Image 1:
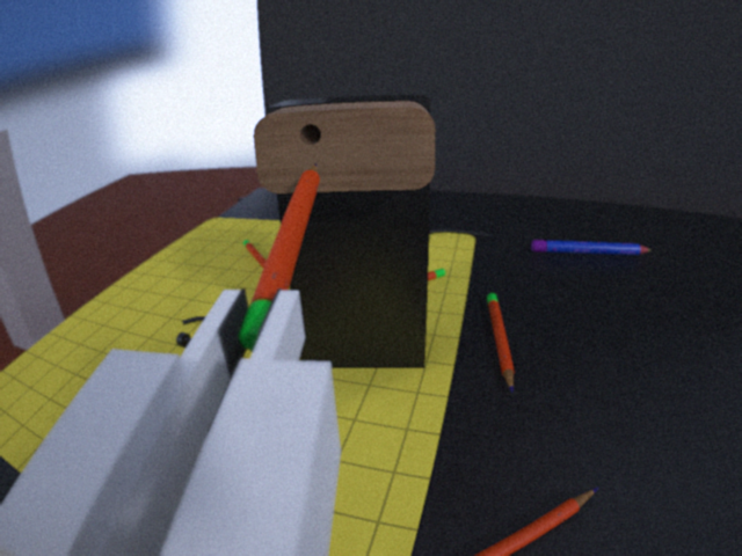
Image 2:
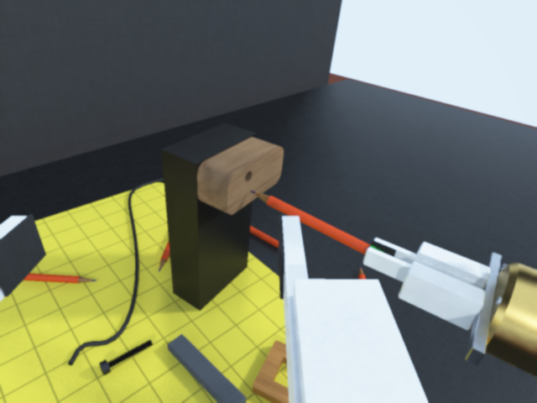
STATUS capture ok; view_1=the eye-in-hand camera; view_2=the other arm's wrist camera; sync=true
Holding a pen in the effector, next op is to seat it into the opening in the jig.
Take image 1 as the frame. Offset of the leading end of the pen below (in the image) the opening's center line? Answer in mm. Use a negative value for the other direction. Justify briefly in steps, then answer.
Leading end at [315, 164], opening at [310, 134]
Gap along the axis ≈ 1.9 mm
Pushed straight in, it lands at [316, 163]
Its miss has a component of 28.9 px down in the image
Scale that way ≈ 2.23 px/mm
Offset = 28.9 / 2.23 = 13.0 mm
Answer: 13.0

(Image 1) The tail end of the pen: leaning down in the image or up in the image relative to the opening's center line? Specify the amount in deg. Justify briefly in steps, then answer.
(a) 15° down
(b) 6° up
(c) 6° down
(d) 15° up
Leading end at [315, 164]
50 mm back along its center line: [297, 214]
If it were straight, that would be at [290, 200]
The difference has a component of 14.7 px down in the image
At about 2.89 px/mm, that's 14.7 / 2.89 = 5.1 mm
Its tail end leans asin(5.1 / 50) = 6° that way, so its leading end points up in the image
Answer: c

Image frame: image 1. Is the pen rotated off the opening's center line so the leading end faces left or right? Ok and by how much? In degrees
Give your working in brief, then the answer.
Leading end at [315, 164]
50 mm back along its center line: [297, 214]
If it were straight, that would be at [290, 200]
The difference has a component of 6.1 px right
At about 2.97 px/mm, that's 6.1 / 2.97 = 2.1 mm
Its tail end leans asin(2.1 / 50) = 2° that way, so its leading end points left
Answer: 2° left

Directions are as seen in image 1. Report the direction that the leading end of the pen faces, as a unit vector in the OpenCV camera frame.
[-0.01, -0.55, 0.83]

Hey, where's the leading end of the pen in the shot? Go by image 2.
[250, 190]

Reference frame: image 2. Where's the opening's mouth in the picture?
[248, 176]

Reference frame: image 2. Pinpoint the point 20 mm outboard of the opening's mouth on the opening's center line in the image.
[269, 185]

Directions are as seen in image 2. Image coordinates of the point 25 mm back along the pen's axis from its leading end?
[277, 204]

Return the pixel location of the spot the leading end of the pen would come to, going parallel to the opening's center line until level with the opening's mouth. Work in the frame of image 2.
[248, 190]

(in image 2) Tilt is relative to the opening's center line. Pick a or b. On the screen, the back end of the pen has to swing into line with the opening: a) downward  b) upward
b

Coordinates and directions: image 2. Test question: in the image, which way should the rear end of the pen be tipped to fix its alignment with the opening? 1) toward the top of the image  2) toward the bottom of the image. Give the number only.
1
